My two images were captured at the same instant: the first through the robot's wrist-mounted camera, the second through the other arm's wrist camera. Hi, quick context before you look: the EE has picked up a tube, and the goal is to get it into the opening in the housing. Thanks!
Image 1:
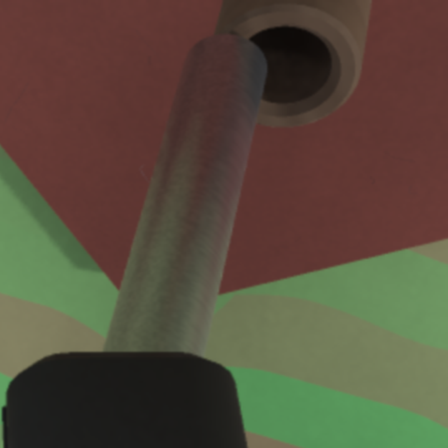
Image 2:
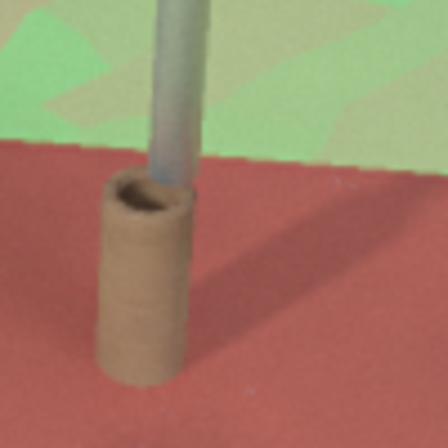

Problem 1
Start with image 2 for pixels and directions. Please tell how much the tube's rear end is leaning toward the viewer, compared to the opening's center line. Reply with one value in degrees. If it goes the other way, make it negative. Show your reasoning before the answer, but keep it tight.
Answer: If it were straight, the tube would be seen about 54° from end-on
It's seen about 54° from end-on
Its rear end leans 54 - 54 = 0°
So: 0

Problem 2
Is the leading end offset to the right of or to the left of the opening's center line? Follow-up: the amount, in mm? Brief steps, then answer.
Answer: Leading end at (173, 171), opening at (149, 190)
Gap along the axis ≈ 0.8 mm
Pushed straight in, it lands at (172, 176)
Its miss has a component of 22.6 px to the right
Scale that way ≈ 7.95 px/mm
Offset = 22.6 / 7.95 = 2.8 mm
So: Right, 2.8 mm

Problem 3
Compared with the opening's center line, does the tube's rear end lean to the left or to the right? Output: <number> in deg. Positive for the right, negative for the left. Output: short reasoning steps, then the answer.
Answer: Leading end at (173, 171)
20 mm back along its center line: (181, 36)
If it were straight, that would be at (181, 36)
The difference has a component of 0.0 px to the right
At about 8.35 px/mm, that's 0.0 / 8.35 = 0.0 mm
Its rear end leans asin(0.0 / 20) = 0° that way
So: 0

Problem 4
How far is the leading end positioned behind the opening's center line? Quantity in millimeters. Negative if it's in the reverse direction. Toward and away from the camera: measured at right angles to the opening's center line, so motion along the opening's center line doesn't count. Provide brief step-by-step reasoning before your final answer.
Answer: Image 2: leading end at (173, 171), opening at (149, 190)
Image 1: leading end at (224, 68), opening at (281, 72)
Let g be the gap along the axis, d the offset away from image 2's camera, and s the offset to the right in image 2
s ≈ 2.9 mm
In image 2 it looks 2.6 mm out along the axis: 0.81 g + 0.59 d = 2.6
In image 1 it looks -4.3 mm across the axis (right is positive): -0.81 d - 0.59 s = -4.3
Solving: g = 0.9 mm, d = 3.2 mm
So: 3.2
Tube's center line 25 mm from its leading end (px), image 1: (165, 303)
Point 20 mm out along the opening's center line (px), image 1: (243, 255)
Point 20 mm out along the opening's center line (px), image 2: (156, 55)
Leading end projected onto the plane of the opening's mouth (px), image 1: (226, 62)
